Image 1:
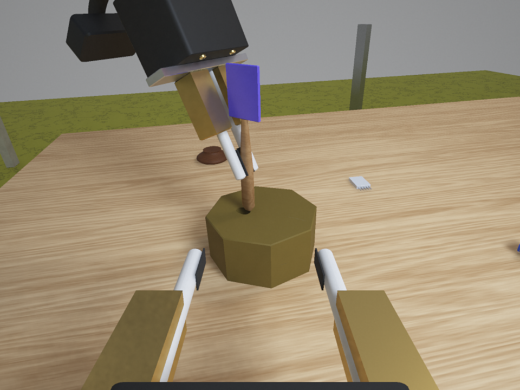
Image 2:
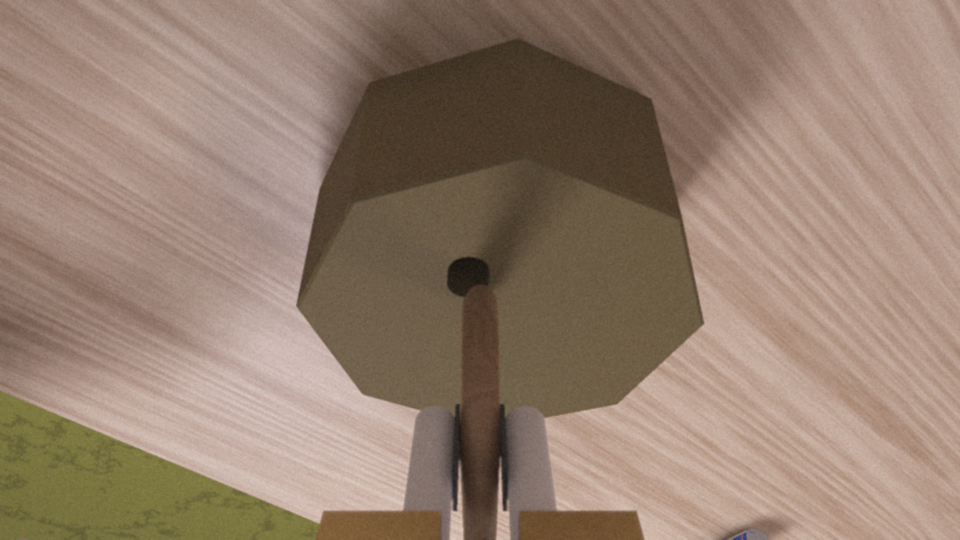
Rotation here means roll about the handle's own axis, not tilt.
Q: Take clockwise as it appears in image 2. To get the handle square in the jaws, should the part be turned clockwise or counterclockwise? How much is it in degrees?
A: Counterclockwise, 4°
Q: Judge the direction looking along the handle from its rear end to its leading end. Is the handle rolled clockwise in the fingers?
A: Yes
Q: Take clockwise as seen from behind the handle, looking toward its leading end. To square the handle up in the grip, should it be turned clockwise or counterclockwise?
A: Counterclockwise
